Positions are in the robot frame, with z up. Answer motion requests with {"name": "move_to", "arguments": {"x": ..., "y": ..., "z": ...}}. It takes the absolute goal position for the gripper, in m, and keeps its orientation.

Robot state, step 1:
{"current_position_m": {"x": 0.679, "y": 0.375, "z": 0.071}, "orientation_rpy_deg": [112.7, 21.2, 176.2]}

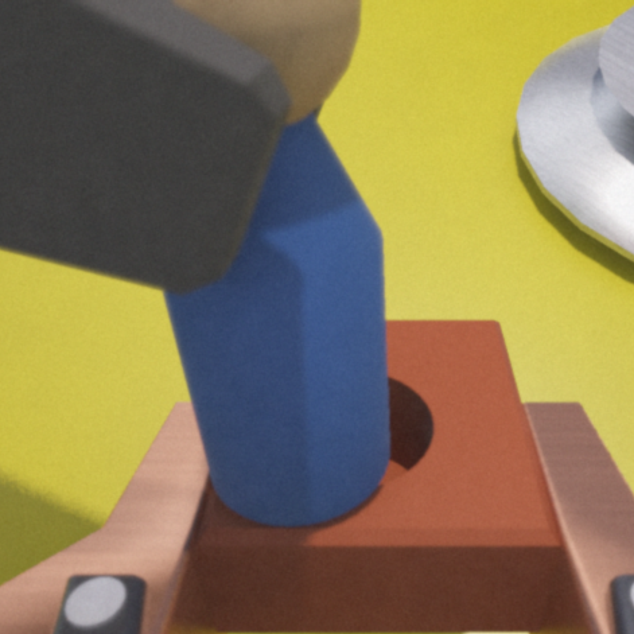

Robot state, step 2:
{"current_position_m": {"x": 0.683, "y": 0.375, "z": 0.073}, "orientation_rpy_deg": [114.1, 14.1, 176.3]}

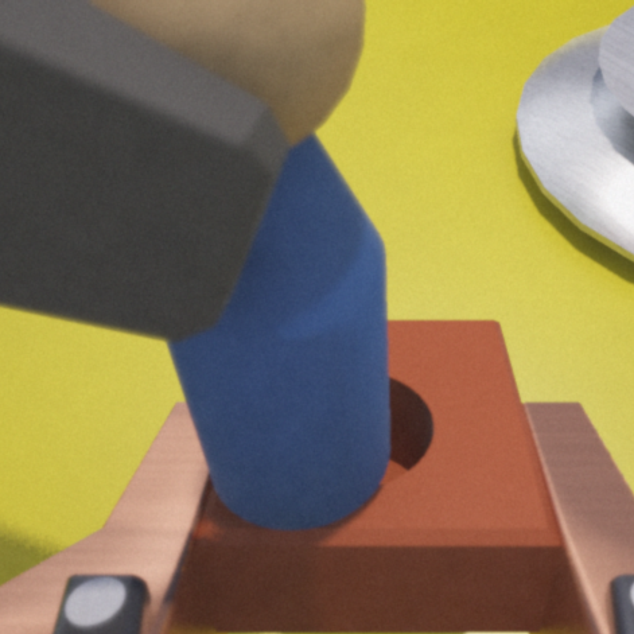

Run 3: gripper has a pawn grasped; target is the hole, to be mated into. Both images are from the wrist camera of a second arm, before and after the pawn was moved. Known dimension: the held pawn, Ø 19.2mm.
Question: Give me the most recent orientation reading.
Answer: [114.1, 14.1, 176.3]
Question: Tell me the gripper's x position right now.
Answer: 0.683 m
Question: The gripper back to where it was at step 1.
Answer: {"name": "move_to", "arguments": {"x": 0.679, "y": 0.375, "z": 0.071}}
